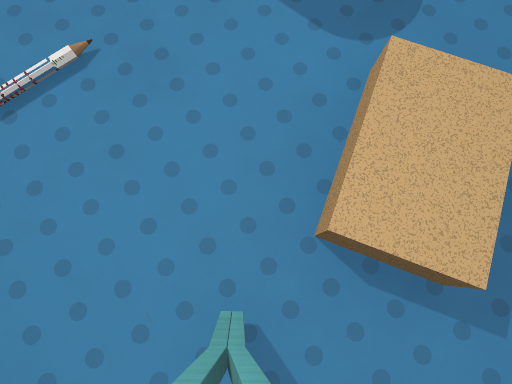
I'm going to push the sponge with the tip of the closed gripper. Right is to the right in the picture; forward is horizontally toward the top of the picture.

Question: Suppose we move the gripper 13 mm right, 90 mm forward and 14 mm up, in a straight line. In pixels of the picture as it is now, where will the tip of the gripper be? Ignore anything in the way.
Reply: (260, 134)

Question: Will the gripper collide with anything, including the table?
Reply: No.

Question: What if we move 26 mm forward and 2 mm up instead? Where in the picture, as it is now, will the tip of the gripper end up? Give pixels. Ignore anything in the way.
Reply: (232, 266)

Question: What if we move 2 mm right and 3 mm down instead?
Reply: (236, 320)
